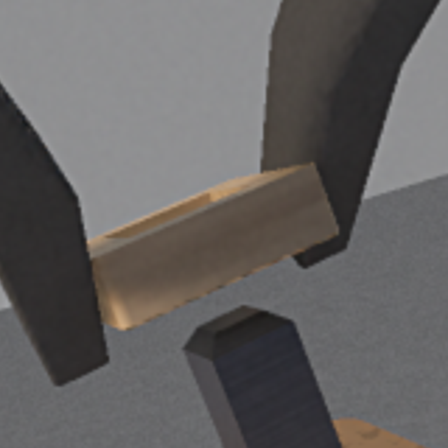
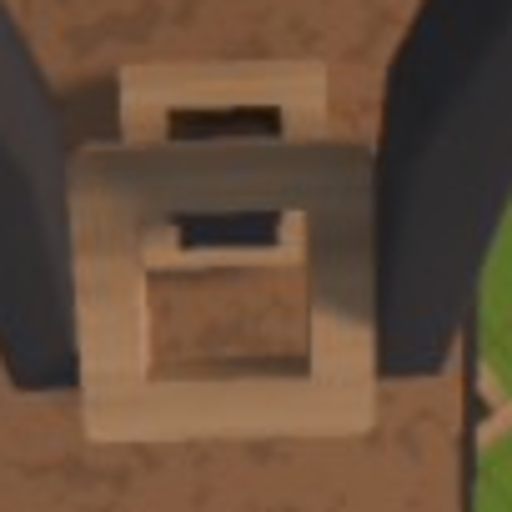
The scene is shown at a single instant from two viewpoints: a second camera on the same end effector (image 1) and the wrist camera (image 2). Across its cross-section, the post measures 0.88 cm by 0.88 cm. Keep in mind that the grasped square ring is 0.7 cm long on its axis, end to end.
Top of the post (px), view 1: (229, 318)
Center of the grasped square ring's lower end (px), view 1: (198, 277)
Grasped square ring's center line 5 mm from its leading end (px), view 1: (180, 231)
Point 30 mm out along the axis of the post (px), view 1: (107, 13)
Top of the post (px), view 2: (227, 199)
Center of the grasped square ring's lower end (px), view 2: (225, 279)
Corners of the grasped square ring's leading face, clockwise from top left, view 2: (76, 143), (363, 134), (363, 407), (95, 415)
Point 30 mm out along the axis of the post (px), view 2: (232, 256)
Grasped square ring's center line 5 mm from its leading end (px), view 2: (224, 292)
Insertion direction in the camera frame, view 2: [-0.02, -0.25, 0.97]
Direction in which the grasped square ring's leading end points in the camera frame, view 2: [-0.01, -0.28, 0.96]
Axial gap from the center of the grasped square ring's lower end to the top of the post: 4 mm
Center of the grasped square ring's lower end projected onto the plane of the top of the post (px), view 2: (224, 271)
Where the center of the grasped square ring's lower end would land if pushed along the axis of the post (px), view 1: (212, 310)

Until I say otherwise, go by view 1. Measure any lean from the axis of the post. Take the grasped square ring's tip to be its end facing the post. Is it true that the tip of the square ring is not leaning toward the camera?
No

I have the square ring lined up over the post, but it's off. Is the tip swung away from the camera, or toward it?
Toward the camera.

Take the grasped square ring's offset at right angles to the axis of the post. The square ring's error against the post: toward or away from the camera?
Away

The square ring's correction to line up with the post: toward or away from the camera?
Toward

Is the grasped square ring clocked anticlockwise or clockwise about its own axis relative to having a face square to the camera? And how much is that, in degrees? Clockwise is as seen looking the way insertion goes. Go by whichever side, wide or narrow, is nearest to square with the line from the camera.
16° anticlockwise
